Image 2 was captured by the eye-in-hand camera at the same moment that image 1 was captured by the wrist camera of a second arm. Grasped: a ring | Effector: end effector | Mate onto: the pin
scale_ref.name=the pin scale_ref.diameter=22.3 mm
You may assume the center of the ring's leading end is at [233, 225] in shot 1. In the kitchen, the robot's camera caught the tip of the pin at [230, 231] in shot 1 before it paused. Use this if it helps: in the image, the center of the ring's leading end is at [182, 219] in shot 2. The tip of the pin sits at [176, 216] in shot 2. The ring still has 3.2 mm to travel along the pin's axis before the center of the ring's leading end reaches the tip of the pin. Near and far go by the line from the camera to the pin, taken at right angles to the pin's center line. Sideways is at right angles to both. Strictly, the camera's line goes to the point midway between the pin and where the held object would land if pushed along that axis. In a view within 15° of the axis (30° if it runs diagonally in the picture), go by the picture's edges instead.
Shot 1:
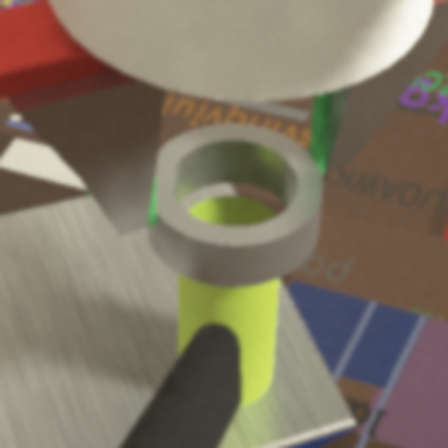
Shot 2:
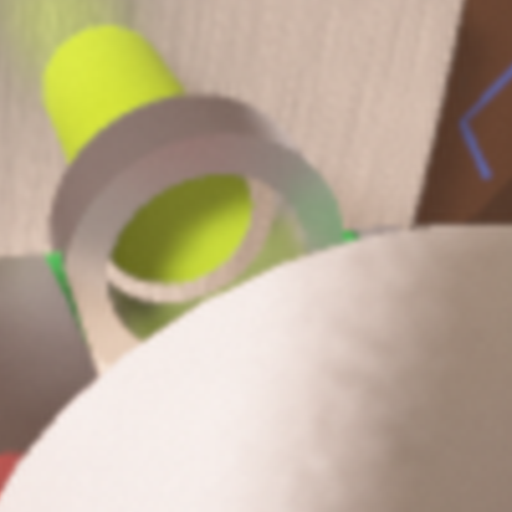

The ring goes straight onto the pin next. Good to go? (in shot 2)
Yes. It's lined up and straight, so slide it straight on.
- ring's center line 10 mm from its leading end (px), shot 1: [234, 192]
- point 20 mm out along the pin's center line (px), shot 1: [232, 165]
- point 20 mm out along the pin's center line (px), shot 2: [216, 292]
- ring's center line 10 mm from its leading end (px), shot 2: [201, 256]
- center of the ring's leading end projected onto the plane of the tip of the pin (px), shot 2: [176, 208]
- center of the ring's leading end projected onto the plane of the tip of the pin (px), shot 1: [232, 235]
